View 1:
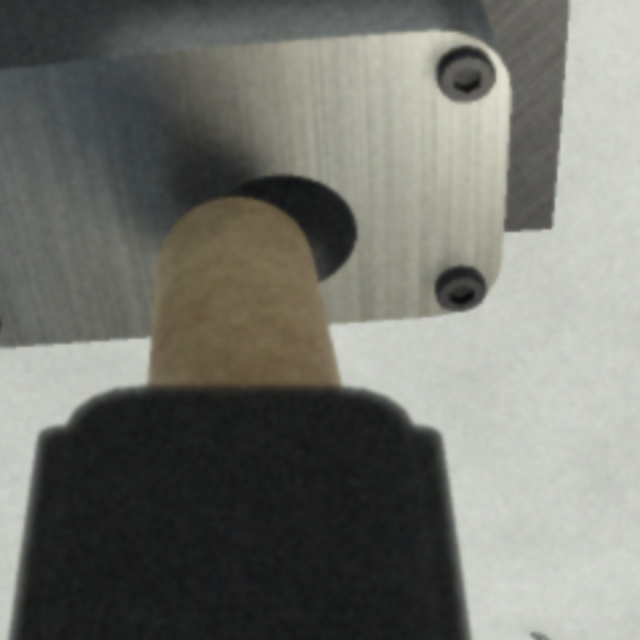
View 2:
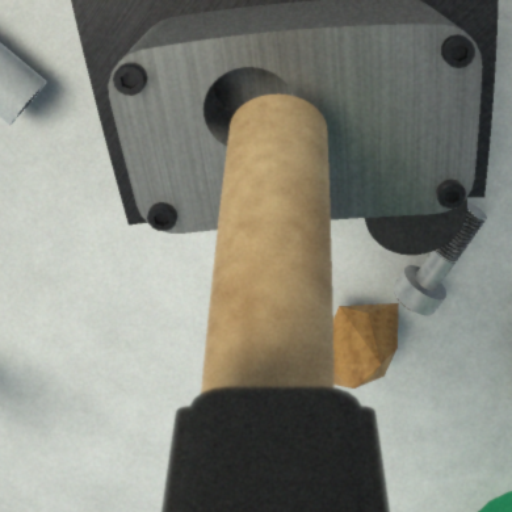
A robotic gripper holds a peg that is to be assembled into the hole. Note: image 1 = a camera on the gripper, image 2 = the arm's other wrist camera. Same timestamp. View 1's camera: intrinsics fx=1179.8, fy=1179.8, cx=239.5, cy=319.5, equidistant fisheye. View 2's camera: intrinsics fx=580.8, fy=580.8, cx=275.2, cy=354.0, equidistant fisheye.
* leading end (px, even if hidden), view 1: [235, 265]
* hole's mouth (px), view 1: [282, 235]
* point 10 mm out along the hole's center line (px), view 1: [284, 288]
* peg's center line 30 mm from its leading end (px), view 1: [243, 378]
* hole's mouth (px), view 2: [249, 110]
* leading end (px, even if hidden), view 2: [278, 125]
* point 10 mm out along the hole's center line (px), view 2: [247, 128]
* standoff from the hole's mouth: 6.6 mm
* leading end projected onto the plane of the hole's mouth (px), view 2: [278, 113]
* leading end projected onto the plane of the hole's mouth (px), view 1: [235, 230]

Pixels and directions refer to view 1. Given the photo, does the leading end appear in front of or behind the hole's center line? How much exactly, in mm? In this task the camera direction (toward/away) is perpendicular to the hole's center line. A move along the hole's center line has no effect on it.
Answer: in front, 0.9 mm

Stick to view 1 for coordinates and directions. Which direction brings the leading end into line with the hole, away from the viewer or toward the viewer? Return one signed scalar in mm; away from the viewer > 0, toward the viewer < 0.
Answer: 0.9

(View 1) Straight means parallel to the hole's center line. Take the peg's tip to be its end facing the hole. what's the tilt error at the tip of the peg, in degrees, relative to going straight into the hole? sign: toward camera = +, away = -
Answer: -19°

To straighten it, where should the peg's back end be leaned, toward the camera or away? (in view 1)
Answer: It should be leaned away from the camera.

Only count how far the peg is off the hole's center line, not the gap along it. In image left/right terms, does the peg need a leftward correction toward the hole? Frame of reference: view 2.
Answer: Yes
